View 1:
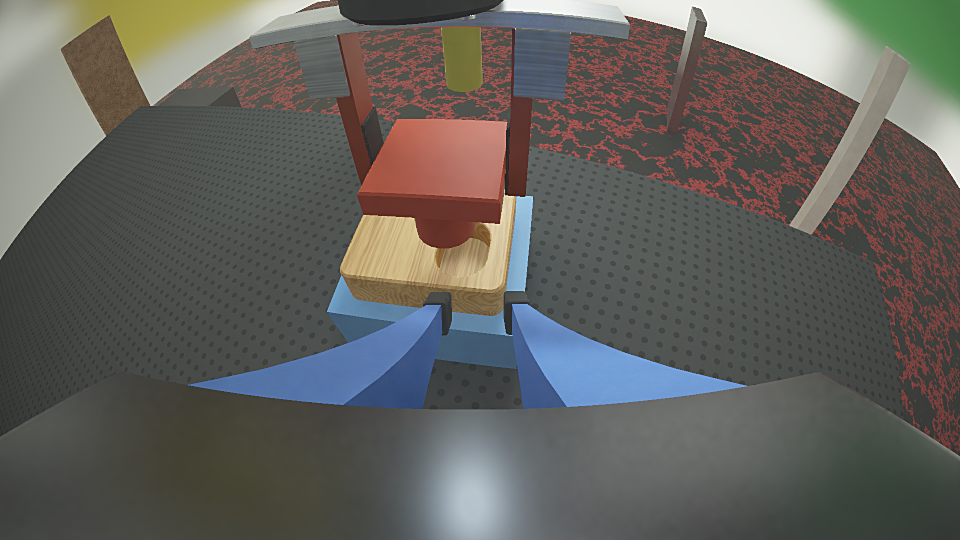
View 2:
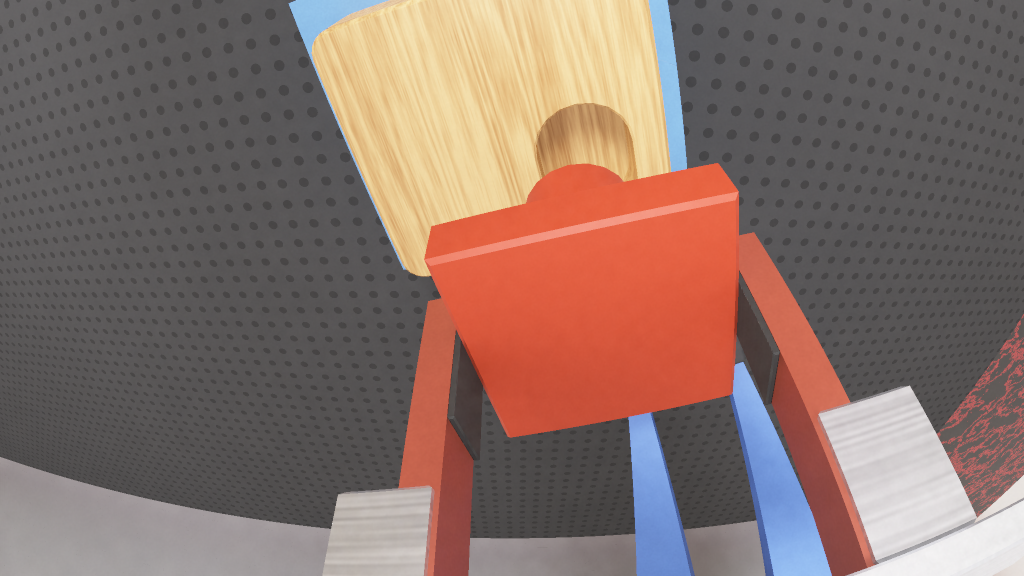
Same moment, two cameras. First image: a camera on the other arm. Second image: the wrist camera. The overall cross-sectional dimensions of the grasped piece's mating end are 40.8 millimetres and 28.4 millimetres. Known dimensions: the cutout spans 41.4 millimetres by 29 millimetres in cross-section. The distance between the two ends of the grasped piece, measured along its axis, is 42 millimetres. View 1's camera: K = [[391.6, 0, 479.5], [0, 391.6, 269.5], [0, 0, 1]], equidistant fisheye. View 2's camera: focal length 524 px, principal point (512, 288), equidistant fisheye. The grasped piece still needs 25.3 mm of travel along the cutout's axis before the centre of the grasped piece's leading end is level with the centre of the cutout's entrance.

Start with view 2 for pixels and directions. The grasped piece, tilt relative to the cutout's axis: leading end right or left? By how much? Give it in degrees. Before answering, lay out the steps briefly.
Leading end at (583, 230)
30 mm back along its center line: (598, 304)
If it were straight, that would be at (597, 305)
The difference has a component of 1.2 px right
At about 4.52 px/mm, that's 1.2 / 4.52 = 0.3 mm
Its tail end leans asin(0.3 / 30) = 1° that way, so its leading end points left
Final answer: left, 1°
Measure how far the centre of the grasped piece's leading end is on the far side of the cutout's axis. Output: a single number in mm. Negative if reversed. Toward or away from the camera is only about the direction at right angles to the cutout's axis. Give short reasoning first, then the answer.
View 2: leading end at (583, 230), cutout at (588, 168)
View 1: leading end at (448, 219), cutout at (463, 246)
Let g be the gap along the axis, d the offset away from view 2's camera, and s the offset to the right in view 2
s ≈ -5.4 mm
In view 2 it looks 15.3 mm out along the axis: 0.47 g + 0.88 d + 0.03 s = 15.3
In view 1 it looks 14.3 mm out along the axis: 0.65 g - 0.74 d - 0.17 s = 14.3
Solving: g = 25.2 mm, d = 4.1 mm
Final answer: 4.1
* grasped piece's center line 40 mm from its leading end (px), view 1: (440, 155)
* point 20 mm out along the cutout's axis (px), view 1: (460, 221)
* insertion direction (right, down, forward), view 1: [0.03, 0.60, 0.80]
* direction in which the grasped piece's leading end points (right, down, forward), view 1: [0.03, 0.60, 0.80]
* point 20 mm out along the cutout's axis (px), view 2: (597, 202)
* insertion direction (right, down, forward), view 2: [0.00, -0.64, 0.77]
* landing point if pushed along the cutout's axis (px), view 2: (574, 184)
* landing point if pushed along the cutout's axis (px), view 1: (452, 251)
